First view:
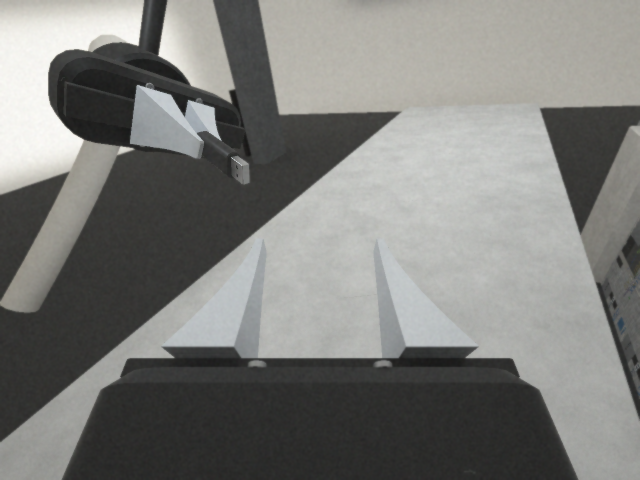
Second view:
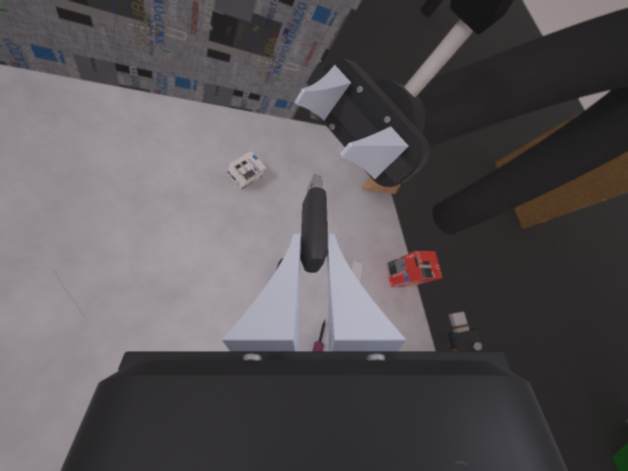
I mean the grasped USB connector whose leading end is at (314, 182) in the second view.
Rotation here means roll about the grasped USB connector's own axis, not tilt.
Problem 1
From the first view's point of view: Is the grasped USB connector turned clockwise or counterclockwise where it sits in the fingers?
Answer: counterclockwise

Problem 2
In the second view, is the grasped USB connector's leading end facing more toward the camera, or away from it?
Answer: away

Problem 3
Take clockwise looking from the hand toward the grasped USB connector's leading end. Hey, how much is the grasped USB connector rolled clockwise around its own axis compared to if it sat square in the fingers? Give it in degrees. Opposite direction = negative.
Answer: +20
